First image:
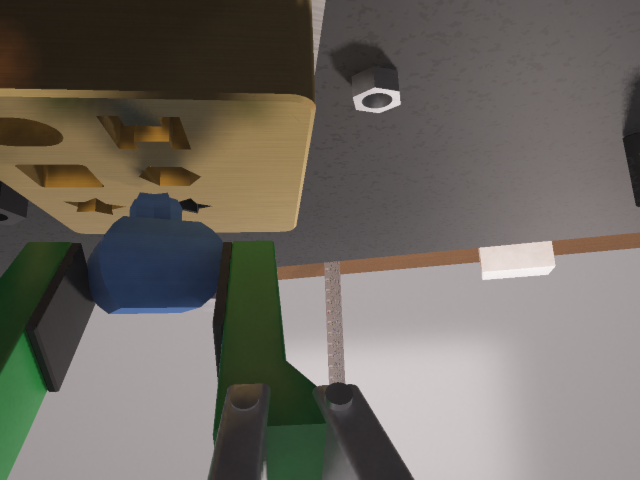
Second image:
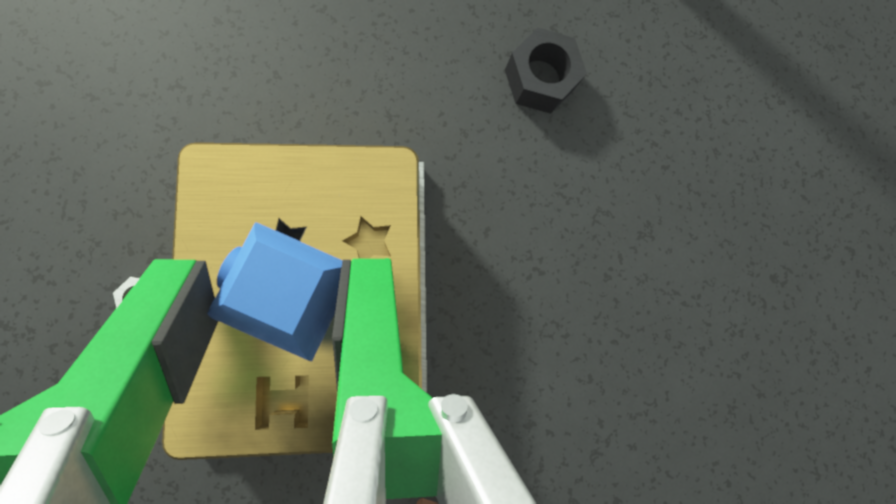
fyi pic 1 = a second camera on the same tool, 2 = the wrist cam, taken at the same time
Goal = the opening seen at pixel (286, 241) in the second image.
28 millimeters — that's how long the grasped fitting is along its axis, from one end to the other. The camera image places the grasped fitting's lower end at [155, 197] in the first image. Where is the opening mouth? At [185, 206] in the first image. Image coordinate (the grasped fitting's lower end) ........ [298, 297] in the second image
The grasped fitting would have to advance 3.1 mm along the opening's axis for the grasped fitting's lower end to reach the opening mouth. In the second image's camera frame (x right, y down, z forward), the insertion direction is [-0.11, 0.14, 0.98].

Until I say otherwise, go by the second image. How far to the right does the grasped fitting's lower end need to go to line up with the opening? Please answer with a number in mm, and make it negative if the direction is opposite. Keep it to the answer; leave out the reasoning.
-4.9

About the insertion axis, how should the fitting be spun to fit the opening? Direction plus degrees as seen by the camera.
CCW 25°

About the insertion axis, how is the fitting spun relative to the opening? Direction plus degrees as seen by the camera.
CW 25°

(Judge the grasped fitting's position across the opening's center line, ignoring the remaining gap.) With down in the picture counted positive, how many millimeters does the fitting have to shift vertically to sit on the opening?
-16.9 mm

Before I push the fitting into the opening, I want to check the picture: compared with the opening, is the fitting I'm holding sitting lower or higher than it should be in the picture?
lower

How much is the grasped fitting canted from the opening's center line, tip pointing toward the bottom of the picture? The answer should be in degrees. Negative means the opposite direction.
+2
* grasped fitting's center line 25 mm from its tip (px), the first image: [153, 297]
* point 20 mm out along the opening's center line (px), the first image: [183, 275]
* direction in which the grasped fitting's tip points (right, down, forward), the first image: [-0.06, -0.98, 0.21]
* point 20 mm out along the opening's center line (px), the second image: [269, 228]
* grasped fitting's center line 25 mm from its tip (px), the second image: [277, 288]
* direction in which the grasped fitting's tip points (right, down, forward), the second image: [-0.09, 0.17, 0.98]
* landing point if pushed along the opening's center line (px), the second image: [300, 297]
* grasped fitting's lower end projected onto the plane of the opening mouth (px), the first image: [156, 185]

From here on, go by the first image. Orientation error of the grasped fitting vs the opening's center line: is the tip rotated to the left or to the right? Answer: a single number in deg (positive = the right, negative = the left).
-1

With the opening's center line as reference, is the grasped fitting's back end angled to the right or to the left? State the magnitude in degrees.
right, 1°

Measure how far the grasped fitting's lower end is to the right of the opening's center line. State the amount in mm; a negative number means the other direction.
-7.7
